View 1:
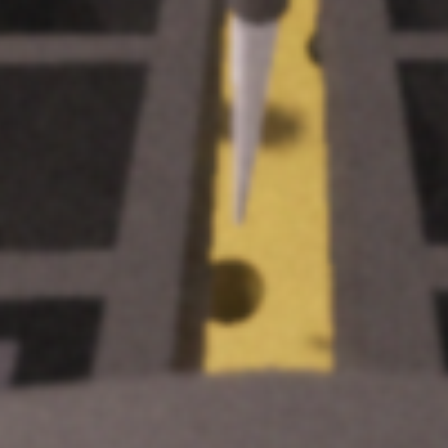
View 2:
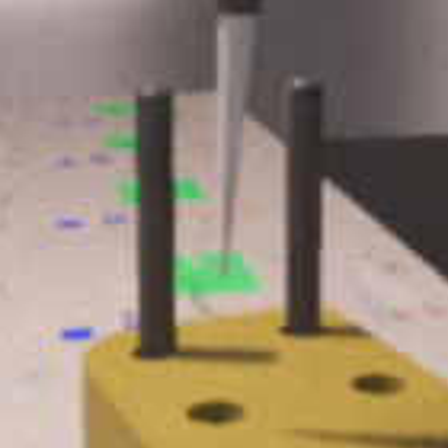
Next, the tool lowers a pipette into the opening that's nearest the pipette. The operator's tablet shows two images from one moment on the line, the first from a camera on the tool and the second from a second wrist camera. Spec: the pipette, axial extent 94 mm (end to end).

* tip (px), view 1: (239, 221)
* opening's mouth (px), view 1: (229, 291)
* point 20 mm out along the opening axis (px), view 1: (228, 208)
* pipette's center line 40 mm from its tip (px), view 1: (256, 20)
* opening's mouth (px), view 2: (215, 412)
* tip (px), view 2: (223, 279)
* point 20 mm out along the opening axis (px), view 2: (215, 297)
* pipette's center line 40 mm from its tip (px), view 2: (236, 32)
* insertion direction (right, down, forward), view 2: [0.00, 0.99, 0.13]
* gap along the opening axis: 24.6 mm
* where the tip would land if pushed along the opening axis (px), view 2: (224, 424)
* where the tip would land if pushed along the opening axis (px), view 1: (240, 324)
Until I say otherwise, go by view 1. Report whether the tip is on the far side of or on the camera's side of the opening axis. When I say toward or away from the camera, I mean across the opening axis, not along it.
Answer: camera's side
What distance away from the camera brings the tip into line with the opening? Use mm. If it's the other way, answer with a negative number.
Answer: 5.0
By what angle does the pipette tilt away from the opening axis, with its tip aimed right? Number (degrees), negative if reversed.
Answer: -3
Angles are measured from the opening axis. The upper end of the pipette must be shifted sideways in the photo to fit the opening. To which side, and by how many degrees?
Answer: Left, 3°
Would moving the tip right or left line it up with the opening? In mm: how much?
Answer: left, 1.4 mm
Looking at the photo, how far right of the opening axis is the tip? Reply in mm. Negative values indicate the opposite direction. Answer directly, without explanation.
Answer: 1.4
